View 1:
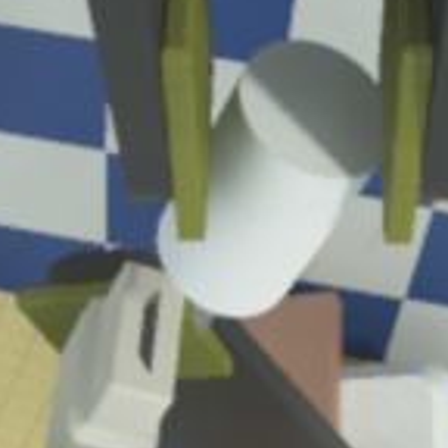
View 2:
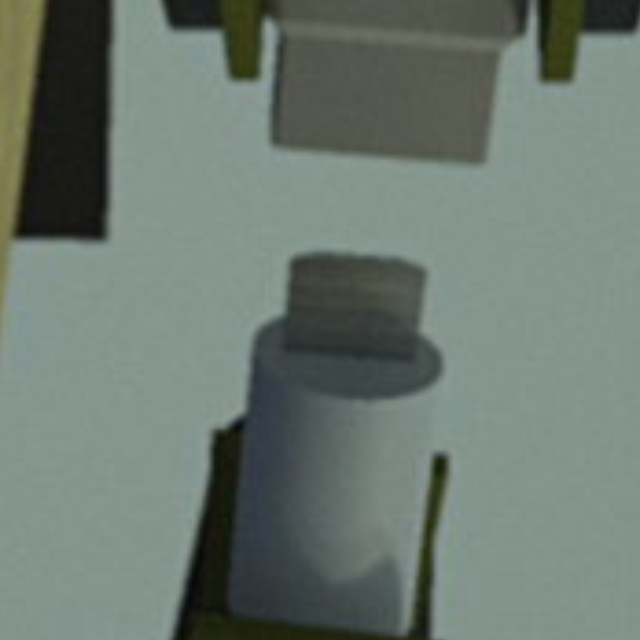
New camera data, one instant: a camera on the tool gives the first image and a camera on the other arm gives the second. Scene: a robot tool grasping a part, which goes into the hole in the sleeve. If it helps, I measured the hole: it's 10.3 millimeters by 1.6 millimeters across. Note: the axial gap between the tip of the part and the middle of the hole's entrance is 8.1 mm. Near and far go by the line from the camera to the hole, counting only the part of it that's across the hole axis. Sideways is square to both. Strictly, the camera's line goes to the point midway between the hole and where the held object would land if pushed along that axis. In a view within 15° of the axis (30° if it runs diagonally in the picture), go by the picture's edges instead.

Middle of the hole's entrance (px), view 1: (148, 328)
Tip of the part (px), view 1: (199, 291)
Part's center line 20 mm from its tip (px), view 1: (272, 176)
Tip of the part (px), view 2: (358, 258)
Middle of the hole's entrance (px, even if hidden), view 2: (375, 142)
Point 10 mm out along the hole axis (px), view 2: (361, 266)
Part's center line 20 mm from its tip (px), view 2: (331, 494)
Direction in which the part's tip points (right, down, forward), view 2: [0.07, -0.94, -0.32]
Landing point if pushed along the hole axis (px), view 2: (370, 155)
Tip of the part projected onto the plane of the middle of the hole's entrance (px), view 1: (174, 330)
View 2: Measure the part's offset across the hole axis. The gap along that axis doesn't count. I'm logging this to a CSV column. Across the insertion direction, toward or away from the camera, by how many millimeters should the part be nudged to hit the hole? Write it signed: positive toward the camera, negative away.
-3
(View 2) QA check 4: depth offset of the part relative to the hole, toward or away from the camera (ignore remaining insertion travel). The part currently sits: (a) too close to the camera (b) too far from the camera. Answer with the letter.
a
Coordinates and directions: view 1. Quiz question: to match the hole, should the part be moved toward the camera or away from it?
Toward it
